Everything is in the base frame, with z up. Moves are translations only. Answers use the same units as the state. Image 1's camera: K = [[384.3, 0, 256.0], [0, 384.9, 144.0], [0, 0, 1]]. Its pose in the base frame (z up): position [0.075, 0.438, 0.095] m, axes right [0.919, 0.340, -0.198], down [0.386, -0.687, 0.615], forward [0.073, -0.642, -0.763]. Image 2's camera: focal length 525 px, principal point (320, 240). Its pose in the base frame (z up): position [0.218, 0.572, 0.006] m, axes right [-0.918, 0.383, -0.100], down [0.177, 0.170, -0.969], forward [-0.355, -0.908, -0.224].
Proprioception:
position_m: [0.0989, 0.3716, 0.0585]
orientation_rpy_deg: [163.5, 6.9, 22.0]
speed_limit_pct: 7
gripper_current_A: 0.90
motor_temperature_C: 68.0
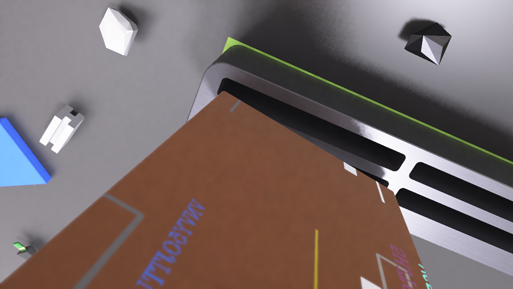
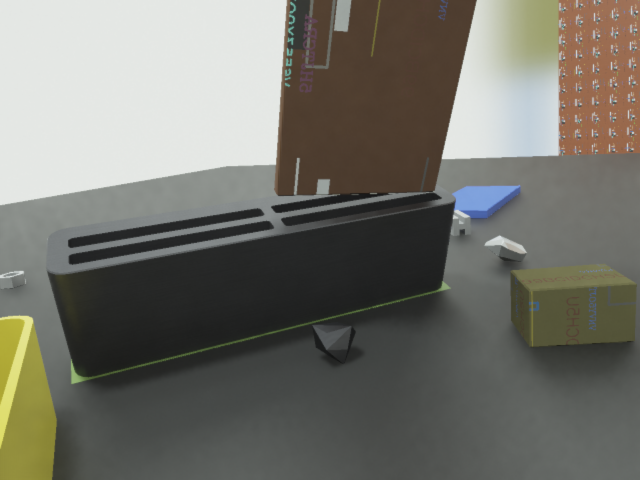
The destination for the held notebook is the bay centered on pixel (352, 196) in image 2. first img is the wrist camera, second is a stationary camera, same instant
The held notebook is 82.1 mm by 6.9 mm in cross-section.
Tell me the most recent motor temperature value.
68.0 C
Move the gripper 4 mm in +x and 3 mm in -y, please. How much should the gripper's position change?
[0.0040, -0.0030, 0.0000]
